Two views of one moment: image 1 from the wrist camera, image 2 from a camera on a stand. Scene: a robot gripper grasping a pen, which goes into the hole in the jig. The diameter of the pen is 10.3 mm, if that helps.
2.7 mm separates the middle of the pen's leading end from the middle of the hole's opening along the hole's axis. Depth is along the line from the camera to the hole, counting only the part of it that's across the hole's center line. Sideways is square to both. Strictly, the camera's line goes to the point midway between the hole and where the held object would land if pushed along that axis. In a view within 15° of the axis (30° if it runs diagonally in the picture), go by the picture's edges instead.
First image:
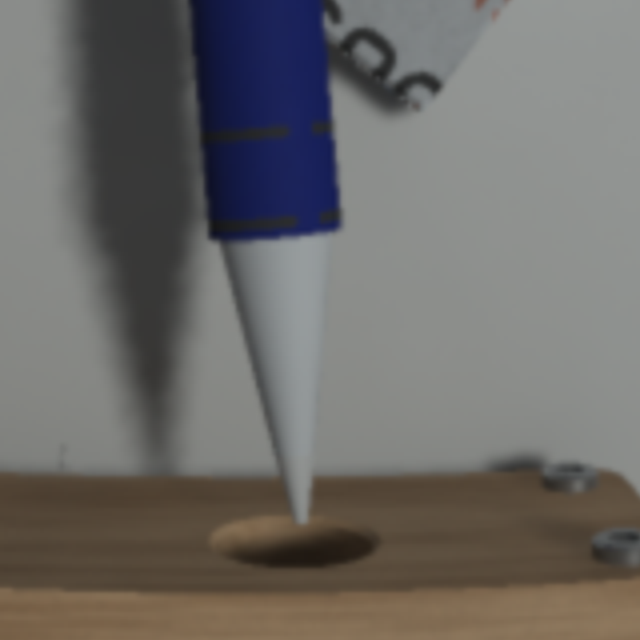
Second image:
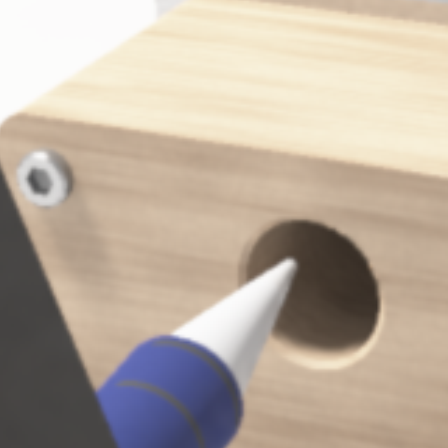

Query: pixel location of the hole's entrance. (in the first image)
(294, 540)
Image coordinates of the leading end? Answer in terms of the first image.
(300, 522)
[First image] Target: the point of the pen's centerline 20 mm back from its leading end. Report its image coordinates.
(279, 272)
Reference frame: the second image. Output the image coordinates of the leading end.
(290, 265)
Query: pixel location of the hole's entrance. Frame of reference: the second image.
(309, 293)
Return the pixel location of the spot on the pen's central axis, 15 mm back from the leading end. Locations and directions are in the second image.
(221, 348)
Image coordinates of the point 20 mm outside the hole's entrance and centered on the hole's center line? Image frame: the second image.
(198, 390)
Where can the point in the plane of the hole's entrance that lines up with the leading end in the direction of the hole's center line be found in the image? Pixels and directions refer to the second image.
(305, 253)
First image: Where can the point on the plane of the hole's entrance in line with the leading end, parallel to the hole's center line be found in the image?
(300, 554)
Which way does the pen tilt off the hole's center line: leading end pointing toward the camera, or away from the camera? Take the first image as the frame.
toward
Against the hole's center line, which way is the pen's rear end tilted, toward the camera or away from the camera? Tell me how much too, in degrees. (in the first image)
2.7° away
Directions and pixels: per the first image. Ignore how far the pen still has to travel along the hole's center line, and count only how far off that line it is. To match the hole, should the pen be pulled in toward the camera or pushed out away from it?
Pushed out
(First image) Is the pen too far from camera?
No
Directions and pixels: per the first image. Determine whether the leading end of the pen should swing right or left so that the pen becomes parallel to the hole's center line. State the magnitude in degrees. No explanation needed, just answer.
5.1° left
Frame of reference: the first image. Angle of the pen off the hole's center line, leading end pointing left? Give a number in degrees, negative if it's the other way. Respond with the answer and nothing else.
-5.1
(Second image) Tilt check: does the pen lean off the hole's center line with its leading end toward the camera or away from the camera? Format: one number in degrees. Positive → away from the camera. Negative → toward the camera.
1.6
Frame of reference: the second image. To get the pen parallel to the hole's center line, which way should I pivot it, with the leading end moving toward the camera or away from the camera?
toward
